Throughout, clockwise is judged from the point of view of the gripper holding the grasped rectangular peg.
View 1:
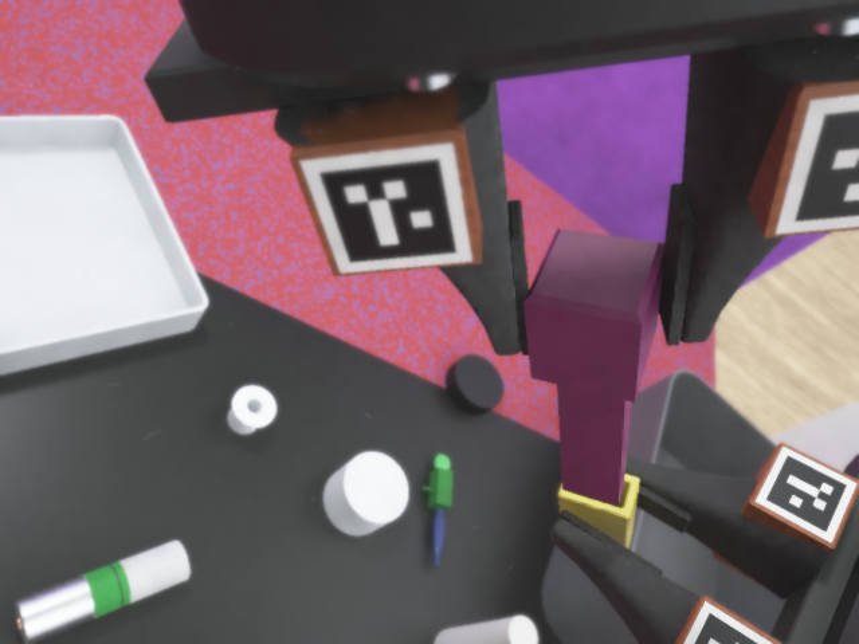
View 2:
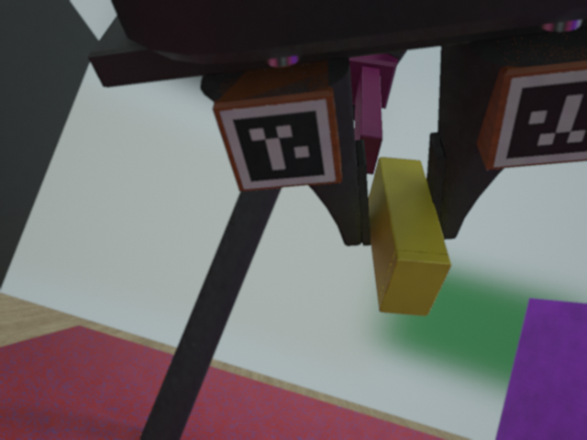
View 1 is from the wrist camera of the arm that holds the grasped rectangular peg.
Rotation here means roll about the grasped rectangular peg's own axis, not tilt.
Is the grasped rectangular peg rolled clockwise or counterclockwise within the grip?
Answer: clockwise

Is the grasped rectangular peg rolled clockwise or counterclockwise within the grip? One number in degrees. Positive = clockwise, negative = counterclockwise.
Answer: 21
